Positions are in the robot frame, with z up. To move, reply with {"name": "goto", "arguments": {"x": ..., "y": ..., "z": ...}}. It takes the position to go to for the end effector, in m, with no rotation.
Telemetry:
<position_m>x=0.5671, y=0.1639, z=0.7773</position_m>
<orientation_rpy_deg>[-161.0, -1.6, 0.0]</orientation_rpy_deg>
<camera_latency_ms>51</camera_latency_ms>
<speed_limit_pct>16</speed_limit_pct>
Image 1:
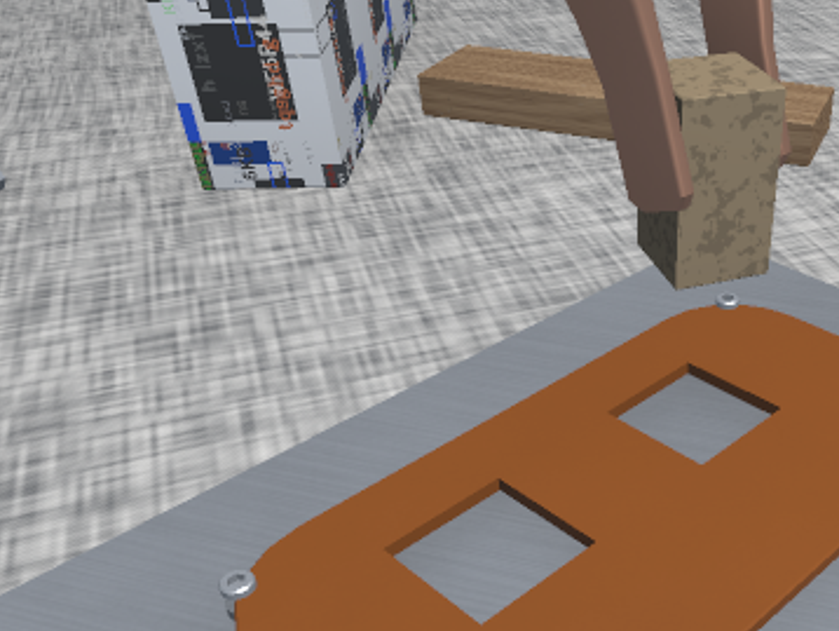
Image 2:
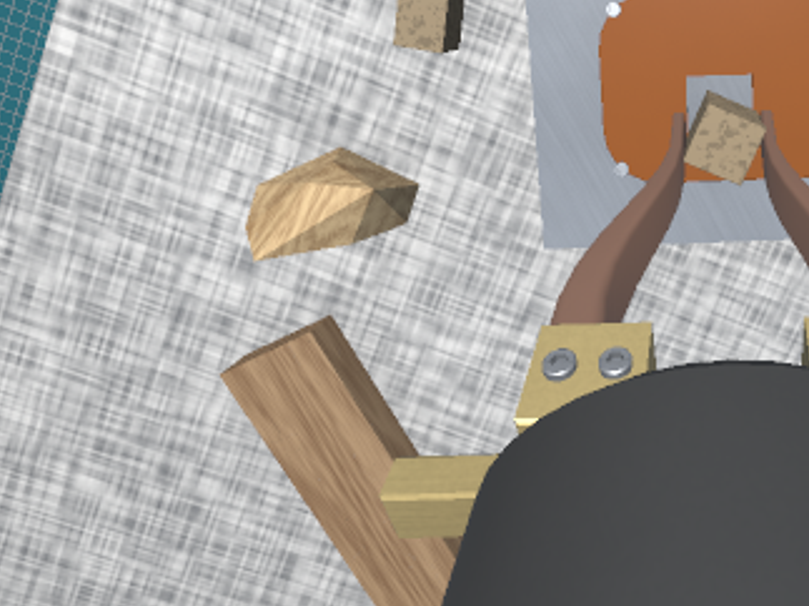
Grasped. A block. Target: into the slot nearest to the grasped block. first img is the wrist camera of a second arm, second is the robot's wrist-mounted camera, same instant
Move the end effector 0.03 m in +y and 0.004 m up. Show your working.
Now at x=0.5671, y=0.1639, z=0.7773
Move by x=0.0000, y=0.0300, z=0.0040
x: 0.5671 + 0.0000 = 0.5671
y: 0.1639 + 0.0300 = 0.1939
z: 0.7773 + 0.0040 = 0.7813
Final answer: {"name": "goto", "arguments": {"x": 0.5671, "y": 0.1939, "z": 0.7813}}
